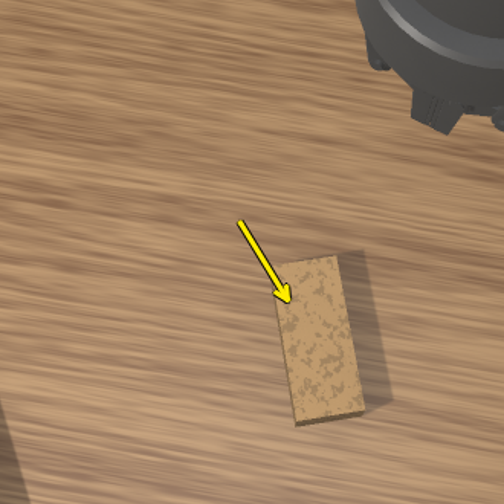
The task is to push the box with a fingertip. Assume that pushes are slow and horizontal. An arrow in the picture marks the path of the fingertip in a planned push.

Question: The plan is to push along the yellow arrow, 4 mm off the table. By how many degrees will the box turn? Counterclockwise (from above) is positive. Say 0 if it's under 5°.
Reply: 0

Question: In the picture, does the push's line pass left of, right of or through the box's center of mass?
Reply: Through it

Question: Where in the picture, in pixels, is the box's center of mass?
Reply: (315, 340)

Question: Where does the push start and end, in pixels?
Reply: From (240, 222) to (287, 299)
